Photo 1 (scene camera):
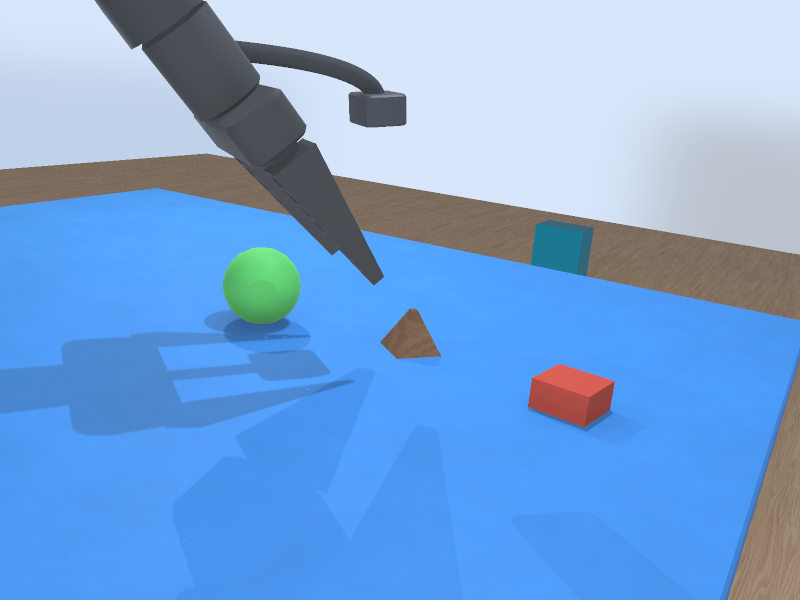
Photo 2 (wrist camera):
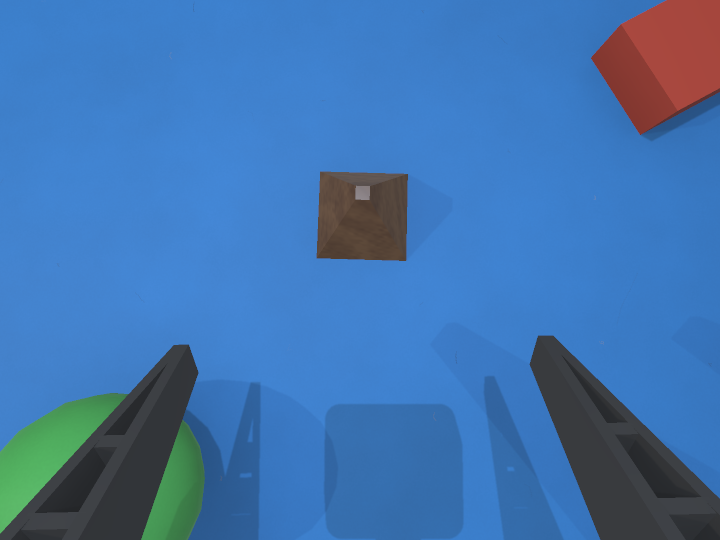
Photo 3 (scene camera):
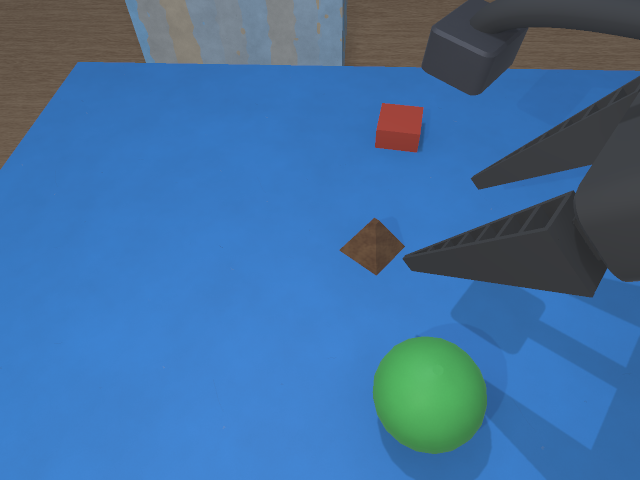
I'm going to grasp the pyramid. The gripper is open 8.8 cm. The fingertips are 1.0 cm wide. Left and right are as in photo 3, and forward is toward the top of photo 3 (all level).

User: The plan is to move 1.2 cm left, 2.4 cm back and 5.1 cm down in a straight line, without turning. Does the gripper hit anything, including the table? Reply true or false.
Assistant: true
